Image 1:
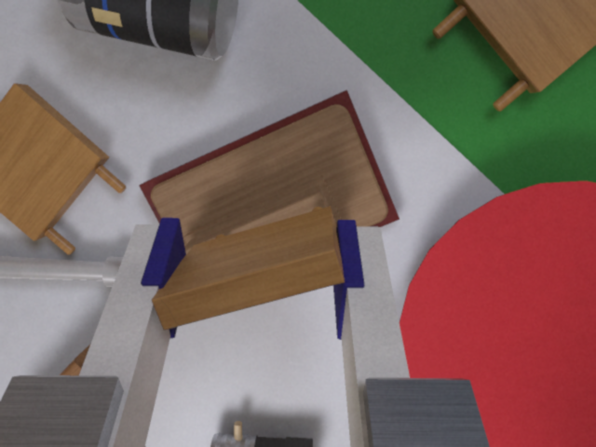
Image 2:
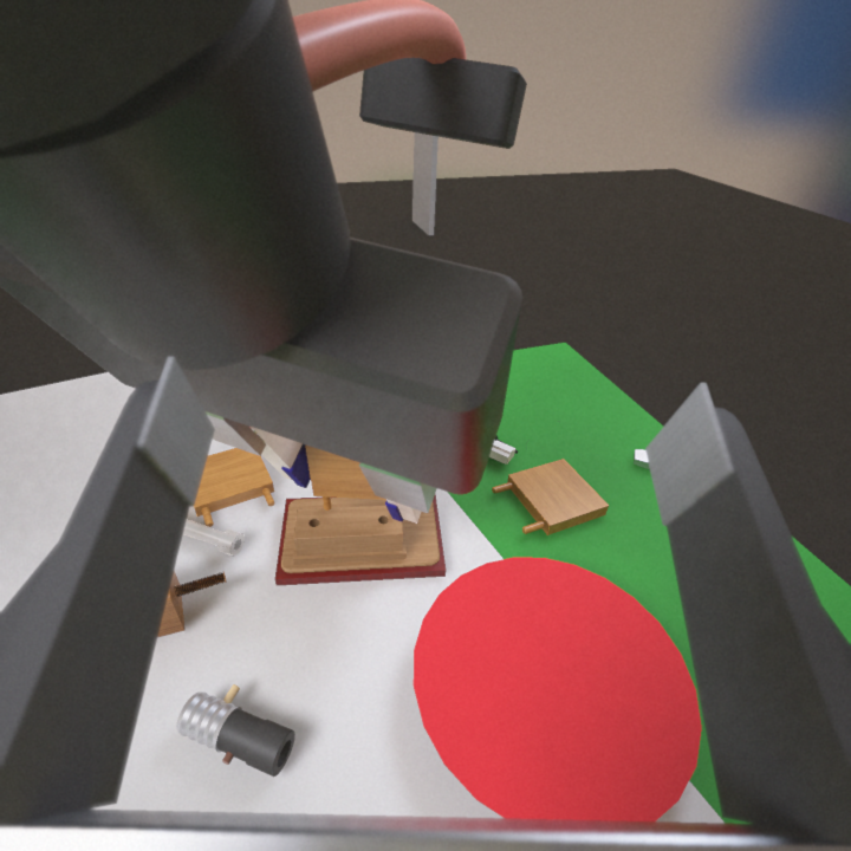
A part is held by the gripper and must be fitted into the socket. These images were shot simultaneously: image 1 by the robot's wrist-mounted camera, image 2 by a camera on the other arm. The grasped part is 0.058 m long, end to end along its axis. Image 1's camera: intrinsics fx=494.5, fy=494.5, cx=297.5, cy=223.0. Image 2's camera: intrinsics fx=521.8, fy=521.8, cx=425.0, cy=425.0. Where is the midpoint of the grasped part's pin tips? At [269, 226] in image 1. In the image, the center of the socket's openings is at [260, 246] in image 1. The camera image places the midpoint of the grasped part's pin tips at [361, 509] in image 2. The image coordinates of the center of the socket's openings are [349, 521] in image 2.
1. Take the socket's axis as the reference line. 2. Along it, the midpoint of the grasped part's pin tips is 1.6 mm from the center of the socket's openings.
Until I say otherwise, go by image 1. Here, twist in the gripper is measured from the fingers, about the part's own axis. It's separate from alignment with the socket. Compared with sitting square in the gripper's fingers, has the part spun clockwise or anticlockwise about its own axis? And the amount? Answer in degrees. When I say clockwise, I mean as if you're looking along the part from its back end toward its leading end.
17.7° anticlockwise
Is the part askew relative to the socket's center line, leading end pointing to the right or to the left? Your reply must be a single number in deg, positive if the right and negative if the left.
0.3
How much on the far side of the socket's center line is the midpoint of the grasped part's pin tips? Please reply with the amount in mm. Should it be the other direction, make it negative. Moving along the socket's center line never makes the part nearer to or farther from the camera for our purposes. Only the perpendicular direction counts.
-9
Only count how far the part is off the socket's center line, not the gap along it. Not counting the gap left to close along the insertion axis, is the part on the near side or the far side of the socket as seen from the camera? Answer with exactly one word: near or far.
near
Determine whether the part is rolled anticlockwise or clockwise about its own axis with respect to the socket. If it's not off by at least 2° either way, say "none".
Clockwise
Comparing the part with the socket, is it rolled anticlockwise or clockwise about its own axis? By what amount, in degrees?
7.2° clockwise
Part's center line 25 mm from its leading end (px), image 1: [261, 248]
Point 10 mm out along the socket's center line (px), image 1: [257, 255]
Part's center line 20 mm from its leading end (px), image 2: [359, 484]
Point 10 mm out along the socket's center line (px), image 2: [348, 508]
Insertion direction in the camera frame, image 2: [-0.05, 0.75, 0.67]
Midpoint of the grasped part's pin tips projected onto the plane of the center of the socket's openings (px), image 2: [361, 511]
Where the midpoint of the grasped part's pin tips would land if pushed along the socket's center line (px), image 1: [269, 224]
